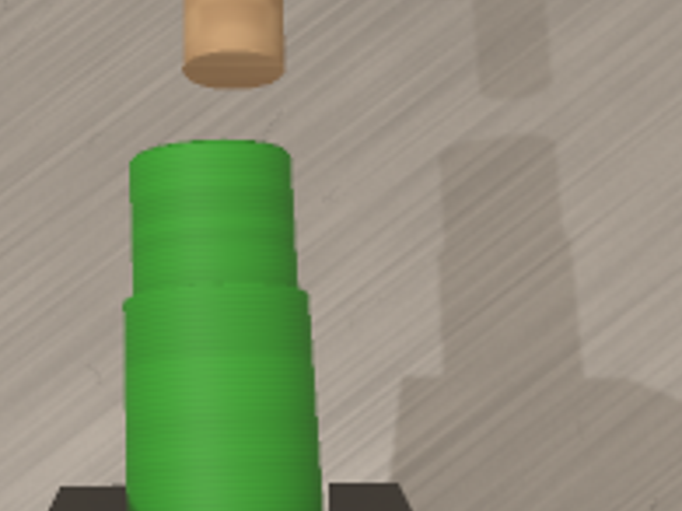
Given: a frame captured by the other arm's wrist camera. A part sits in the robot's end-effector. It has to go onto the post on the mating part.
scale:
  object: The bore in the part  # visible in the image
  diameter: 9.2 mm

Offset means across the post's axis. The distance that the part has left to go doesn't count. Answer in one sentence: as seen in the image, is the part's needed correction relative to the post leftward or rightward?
Its needed correction is rightward.
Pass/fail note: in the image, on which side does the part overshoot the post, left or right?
Left
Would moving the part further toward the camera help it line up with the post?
Yes
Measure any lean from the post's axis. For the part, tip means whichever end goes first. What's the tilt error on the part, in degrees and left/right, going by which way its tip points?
2° left
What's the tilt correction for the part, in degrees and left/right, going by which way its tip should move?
2° right
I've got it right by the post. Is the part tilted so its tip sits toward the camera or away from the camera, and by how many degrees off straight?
Tip toward the camera, 7°
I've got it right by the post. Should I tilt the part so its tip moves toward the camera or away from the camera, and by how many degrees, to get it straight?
Tip away from the camera, 7°
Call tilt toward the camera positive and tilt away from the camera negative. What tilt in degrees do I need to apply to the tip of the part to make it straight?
-7°
